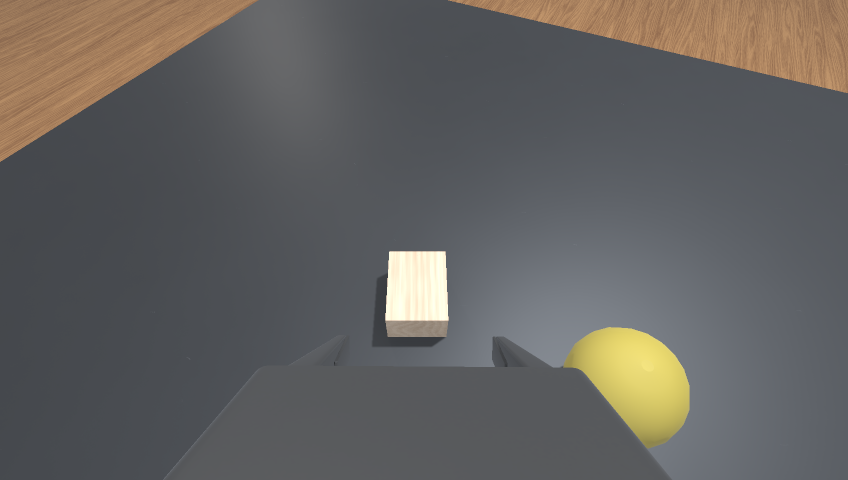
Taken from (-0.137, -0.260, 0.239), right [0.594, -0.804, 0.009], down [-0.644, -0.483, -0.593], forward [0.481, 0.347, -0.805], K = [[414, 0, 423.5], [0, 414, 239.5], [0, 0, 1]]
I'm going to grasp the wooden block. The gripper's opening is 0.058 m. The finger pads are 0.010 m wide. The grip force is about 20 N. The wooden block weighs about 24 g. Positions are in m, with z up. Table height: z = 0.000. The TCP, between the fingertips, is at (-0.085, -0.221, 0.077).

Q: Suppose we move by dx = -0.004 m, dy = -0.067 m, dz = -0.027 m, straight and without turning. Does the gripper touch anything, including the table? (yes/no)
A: no

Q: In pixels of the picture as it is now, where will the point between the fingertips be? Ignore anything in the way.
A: (548, 477)

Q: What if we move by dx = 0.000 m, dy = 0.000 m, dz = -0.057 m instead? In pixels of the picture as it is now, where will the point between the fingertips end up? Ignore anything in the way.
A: (420, 389)

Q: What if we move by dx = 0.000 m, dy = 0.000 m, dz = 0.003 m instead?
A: (421, 344)

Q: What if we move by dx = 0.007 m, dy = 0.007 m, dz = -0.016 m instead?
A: (417, 340)
